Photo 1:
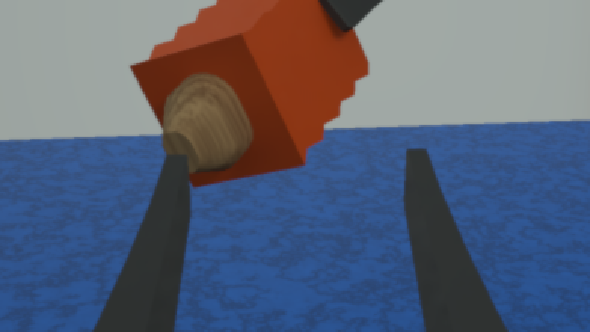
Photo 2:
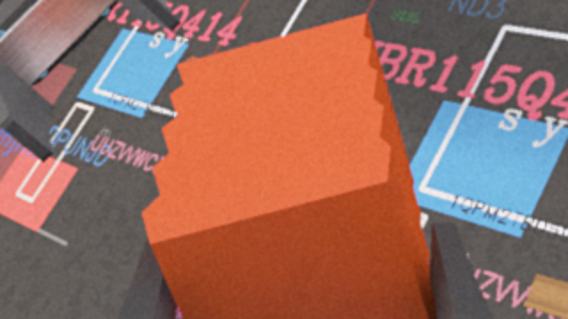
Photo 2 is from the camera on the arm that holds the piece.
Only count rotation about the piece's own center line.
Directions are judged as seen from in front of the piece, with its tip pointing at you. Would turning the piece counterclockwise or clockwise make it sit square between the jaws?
Counterclockwise
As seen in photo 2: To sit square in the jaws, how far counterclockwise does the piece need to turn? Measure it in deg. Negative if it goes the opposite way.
-16
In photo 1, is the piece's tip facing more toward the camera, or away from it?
Toward
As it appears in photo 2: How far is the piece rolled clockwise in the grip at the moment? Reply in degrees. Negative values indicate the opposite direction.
-16
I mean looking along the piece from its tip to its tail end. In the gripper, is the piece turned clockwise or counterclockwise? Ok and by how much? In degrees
16° clockwise
